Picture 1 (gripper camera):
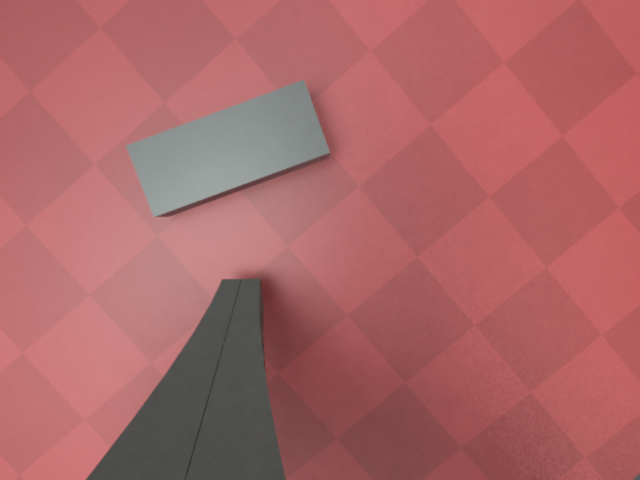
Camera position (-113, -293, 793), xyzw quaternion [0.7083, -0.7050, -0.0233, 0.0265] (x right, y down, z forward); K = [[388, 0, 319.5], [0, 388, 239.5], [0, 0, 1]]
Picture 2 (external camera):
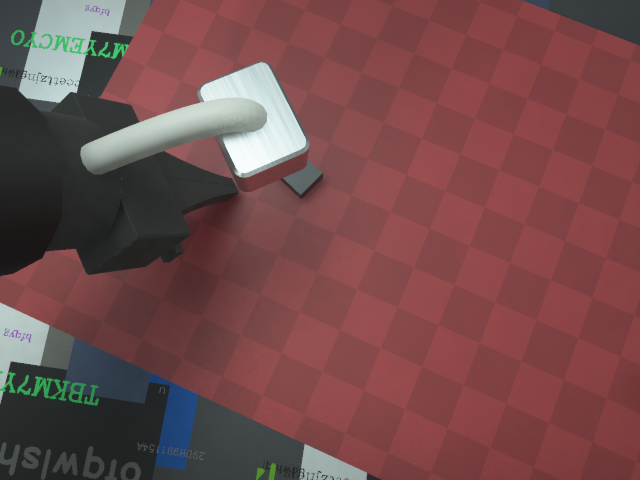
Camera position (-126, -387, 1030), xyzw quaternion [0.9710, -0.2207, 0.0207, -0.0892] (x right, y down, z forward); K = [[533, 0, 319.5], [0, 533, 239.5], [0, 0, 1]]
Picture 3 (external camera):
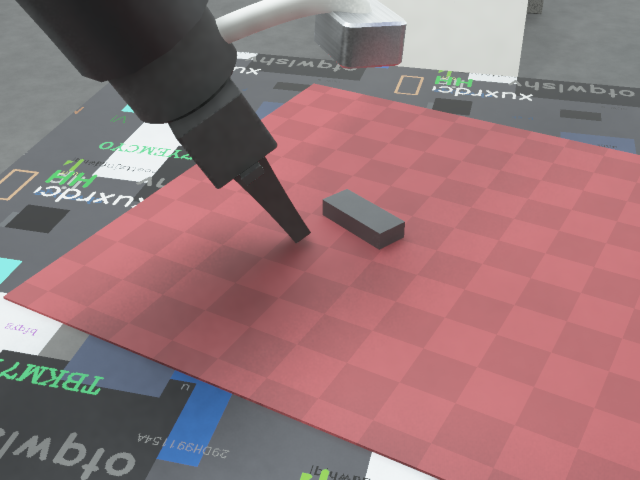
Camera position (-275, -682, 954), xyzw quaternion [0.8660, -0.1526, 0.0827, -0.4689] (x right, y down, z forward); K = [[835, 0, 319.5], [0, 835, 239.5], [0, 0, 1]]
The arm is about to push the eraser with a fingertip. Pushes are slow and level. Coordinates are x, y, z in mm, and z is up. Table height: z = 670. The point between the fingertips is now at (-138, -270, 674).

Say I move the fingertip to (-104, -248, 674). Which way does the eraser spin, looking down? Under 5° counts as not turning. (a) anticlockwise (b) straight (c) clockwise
c
